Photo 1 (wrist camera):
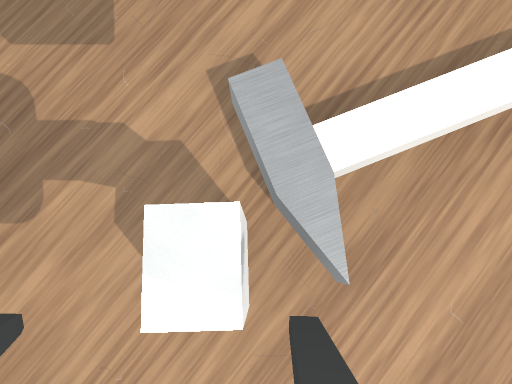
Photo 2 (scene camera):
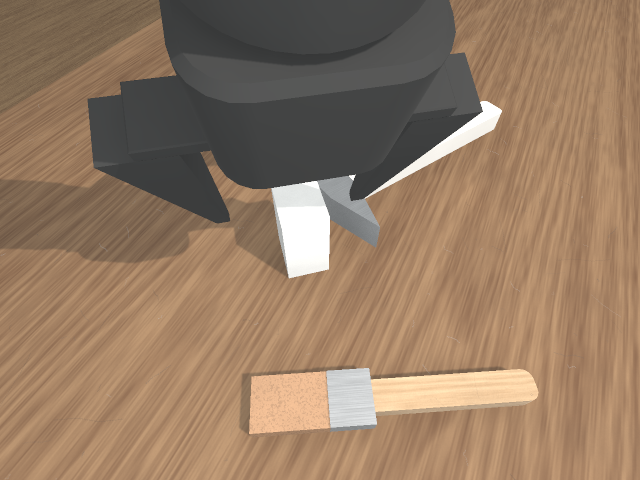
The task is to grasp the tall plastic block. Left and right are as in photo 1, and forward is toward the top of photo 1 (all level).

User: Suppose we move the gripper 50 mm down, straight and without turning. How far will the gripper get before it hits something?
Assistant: All the way

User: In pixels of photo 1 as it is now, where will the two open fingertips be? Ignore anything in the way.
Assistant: [101, 301] and [279, 303]

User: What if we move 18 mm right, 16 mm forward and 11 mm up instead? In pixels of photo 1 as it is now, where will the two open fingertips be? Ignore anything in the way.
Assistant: [72, 260] and [361, 262]
